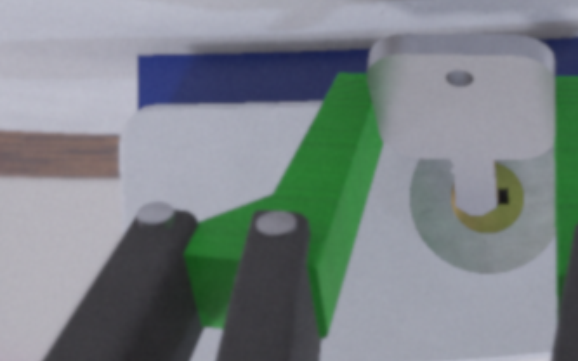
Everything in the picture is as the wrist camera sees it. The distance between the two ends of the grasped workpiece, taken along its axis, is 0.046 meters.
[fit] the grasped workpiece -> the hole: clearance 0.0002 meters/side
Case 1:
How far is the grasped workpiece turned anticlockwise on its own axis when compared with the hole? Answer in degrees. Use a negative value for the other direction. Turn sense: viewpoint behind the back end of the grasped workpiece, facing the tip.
-7
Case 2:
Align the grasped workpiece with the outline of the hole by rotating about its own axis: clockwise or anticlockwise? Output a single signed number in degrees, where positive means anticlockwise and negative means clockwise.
7
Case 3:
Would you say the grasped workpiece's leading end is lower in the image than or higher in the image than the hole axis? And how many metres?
0.0021 m lower
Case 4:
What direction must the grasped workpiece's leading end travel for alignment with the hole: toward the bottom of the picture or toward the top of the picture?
up
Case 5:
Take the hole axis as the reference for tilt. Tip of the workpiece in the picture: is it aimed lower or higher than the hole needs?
lower
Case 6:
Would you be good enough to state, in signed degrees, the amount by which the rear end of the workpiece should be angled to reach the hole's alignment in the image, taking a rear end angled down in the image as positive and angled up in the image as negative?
+28°
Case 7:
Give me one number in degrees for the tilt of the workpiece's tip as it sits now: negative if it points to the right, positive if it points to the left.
-7°
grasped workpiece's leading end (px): [476, 208]
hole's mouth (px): [487, 197]
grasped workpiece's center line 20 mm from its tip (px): [469, 146]
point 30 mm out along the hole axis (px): [503, 192]
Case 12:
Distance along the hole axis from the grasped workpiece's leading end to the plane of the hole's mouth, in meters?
Can't tell exactly when looking along the axis: about 0.0000 to 0.0190 m. A side view would settle it.
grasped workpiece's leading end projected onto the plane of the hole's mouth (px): [474, 208]
